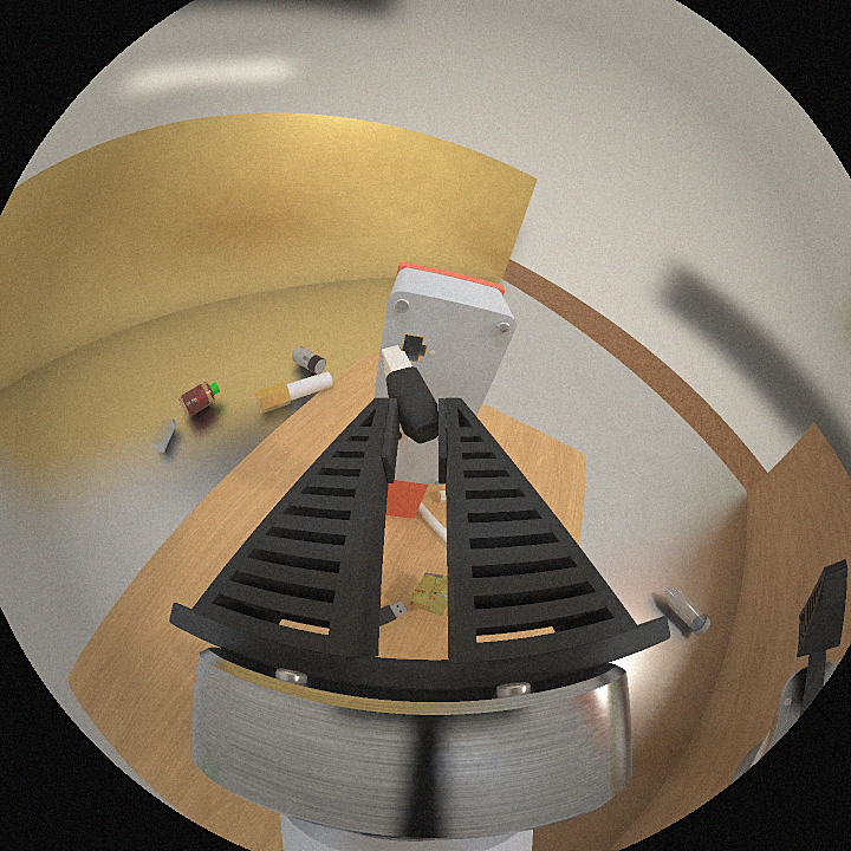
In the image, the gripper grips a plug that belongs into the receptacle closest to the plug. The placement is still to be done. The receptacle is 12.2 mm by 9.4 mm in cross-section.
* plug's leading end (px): [390, 358]
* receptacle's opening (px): [411, 348]
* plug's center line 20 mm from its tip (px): [406, 391]
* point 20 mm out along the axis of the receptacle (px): [408, 378]
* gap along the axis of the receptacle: 6.3 mm
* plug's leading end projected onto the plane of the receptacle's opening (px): [392, 350]
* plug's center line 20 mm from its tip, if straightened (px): [384, 391]
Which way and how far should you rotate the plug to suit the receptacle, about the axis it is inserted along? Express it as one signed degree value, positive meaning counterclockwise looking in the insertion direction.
-13°
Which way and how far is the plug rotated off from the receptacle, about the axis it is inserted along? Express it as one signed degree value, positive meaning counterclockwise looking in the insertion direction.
+13°
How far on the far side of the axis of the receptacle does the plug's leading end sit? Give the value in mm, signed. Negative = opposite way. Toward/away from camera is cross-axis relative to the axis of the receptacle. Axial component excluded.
+2.2
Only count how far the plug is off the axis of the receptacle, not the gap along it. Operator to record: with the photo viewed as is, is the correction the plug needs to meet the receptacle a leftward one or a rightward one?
Rightward
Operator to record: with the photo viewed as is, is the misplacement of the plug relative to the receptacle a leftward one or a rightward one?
Leftward
